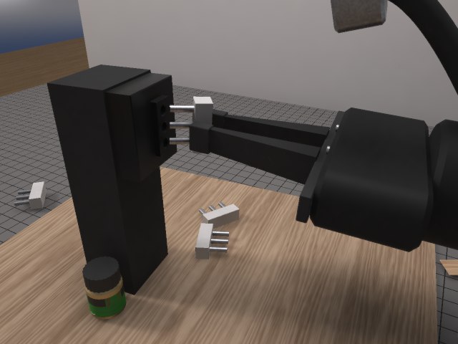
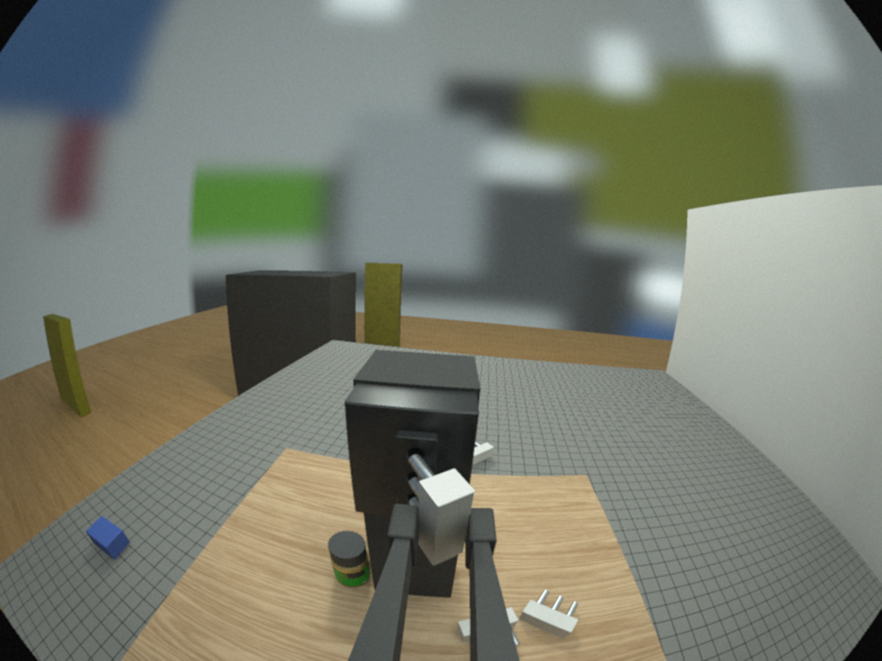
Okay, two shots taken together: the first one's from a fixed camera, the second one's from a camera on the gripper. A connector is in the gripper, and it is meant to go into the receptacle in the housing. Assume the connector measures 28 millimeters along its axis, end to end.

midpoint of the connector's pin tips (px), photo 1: (169, 125)
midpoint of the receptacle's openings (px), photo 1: (164, 126)
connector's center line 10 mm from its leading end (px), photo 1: (184, 125)
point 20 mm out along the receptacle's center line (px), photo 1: (190, 130)
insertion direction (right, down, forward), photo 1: [-0.93, -0.18, 0.33]
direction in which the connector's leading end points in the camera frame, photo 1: [-0.98, 0.02, -0.20]
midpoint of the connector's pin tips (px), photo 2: (414, 481)
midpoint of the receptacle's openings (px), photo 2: (415, 478)
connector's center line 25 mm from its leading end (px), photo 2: (447, 526)
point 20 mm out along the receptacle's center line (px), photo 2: (409, 513)
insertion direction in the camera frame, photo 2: [0.04, -0.24, 0.97]
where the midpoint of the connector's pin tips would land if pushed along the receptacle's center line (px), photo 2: (415, 475)
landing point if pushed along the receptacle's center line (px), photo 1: (164, 124)
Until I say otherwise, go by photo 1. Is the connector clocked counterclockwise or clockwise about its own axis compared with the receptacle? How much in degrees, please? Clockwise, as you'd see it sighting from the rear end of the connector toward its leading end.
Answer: counterclockwise, 2°
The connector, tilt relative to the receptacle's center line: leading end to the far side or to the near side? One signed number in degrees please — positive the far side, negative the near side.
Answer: -32
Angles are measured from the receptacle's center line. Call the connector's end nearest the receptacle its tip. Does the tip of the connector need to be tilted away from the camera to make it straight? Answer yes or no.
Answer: yes
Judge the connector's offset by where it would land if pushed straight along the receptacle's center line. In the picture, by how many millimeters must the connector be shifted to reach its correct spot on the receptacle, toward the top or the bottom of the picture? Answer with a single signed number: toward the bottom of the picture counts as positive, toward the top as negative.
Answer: +2 mm
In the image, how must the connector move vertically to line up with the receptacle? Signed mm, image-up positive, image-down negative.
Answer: -2 mm
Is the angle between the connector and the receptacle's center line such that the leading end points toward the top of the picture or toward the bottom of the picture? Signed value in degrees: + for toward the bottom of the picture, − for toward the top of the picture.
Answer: 9
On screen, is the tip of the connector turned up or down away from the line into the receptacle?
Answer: down
